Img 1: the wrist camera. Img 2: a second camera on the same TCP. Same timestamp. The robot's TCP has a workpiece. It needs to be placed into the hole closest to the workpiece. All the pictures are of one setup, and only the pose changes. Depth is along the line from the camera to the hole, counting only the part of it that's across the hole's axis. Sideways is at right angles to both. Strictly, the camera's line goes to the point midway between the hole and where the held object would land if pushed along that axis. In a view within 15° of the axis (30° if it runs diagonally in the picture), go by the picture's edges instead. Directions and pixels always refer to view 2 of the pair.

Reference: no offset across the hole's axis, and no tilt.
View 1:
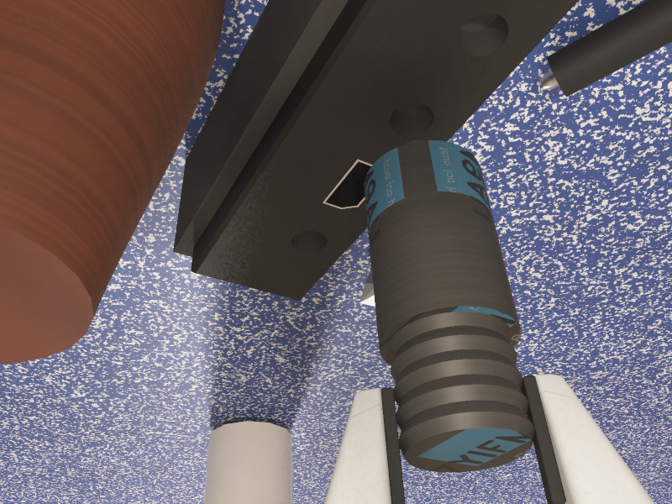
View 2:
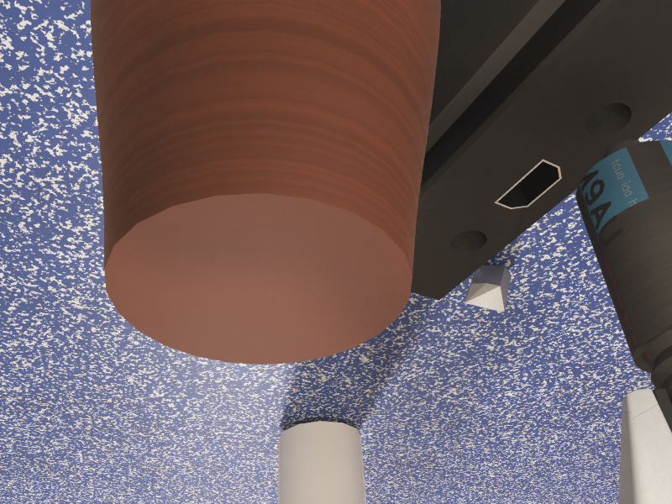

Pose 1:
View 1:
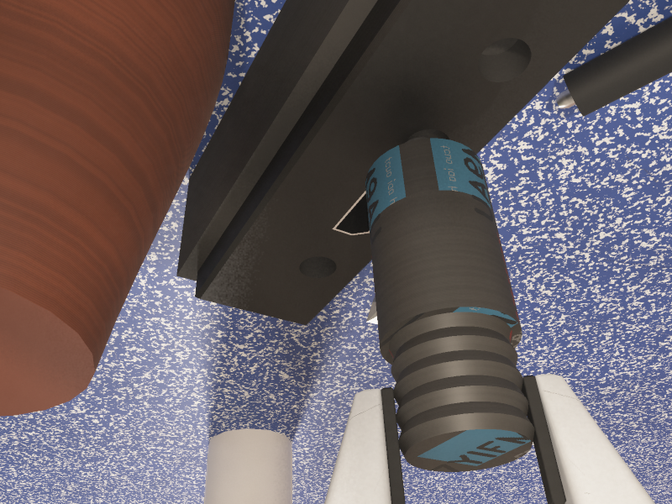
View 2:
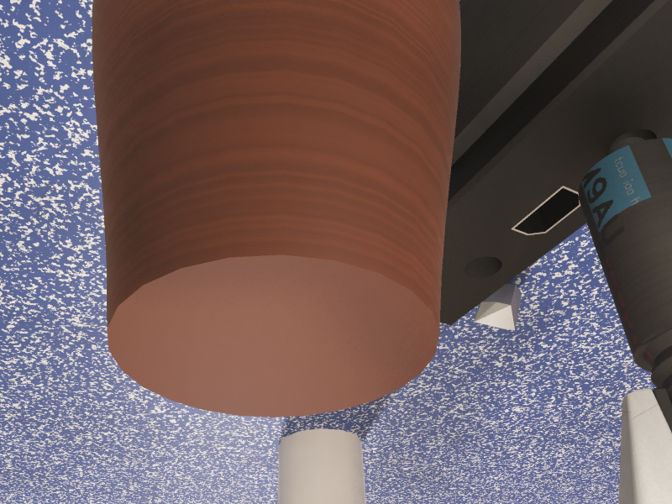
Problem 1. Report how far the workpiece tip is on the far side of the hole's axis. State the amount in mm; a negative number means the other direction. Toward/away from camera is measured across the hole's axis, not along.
-1.4

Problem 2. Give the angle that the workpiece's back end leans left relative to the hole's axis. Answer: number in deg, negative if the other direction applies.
+0.8

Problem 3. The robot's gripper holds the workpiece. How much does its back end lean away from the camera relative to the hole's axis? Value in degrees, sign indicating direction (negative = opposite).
+0.7

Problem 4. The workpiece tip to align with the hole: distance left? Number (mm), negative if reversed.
-1.9

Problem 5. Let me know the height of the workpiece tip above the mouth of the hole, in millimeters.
1.7 mm

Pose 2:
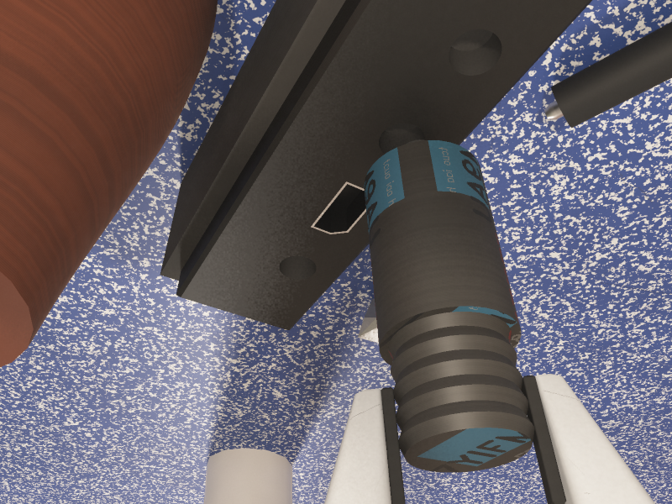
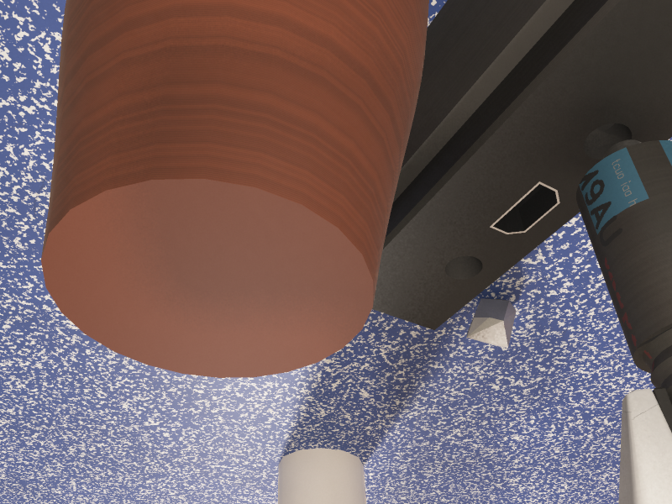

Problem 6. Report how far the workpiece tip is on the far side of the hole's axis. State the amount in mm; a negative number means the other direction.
+3.7

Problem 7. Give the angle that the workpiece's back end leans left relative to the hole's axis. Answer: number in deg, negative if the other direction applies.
-0.2

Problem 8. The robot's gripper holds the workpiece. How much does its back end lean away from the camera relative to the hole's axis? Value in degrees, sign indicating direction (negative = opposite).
+4.3

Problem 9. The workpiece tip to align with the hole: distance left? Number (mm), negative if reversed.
+2.3

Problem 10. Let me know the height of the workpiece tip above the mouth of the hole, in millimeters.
2.8 mm
